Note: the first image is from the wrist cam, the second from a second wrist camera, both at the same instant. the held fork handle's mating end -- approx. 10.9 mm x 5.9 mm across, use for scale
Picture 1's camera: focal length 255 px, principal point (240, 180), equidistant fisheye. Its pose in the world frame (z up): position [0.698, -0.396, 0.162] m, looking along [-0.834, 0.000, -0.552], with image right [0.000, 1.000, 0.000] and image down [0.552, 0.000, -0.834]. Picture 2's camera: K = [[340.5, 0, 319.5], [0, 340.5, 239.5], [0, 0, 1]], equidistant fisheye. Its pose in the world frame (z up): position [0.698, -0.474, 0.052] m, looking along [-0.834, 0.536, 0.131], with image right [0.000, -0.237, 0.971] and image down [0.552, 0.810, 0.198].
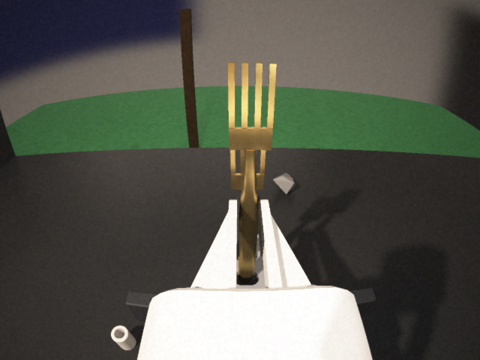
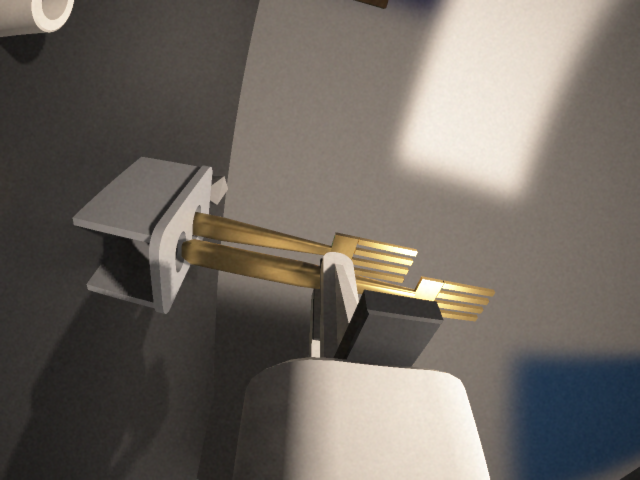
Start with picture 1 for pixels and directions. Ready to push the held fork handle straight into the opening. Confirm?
Yes. It's lined up and straight, so push it straight in.
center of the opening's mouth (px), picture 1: (246, 278)
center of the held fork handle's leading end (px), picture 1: (246, 275)
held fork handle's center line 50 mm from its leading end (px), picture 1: (248, 222)
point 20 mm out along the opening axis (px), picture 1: (246, 259)
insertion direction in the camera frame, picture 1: [0.00, 0.83, 0.55]
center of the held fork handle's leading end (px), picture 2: (182, 249)
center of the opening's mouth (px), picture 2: (180, 252)
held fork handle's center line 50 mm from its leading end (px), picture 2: (309, 275)
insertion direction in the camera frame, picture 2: [-0.97, -0.20, -0.13]
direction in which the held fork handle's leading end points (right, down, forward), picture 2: [-0.97, -0.20, -0.13]
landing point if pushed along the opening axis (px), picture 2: (182, 249)
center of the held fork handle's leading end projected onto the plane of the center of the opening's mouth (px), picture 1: (246, 275)
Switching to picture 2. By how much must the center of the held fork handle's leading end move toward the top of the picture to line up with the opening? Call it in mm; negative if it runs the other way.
-1
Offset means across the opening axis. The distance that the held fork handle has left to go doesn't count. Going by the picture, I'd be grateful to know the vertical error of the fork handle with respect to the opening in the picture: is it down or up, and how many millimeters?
Up, 1 mm
